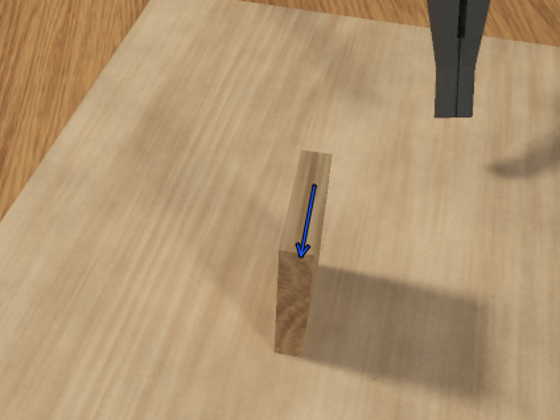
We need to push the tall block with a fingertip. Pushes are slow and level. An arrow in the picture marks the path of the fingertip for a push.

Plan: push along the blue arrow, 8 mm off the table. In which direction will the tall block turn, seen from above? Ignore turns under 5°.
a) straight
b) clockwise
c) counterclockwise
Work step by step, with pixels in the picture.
The push goes from (314, 185) to (301, 255).
In the picture, it goes mostly down.
The center of mass is at (301, 258). Projected to the push's height, it's at (298, 295).
The push's line passes through the center of mass.
Pushing down, through the center of mass, slides it with almost no turn.
Answer: a
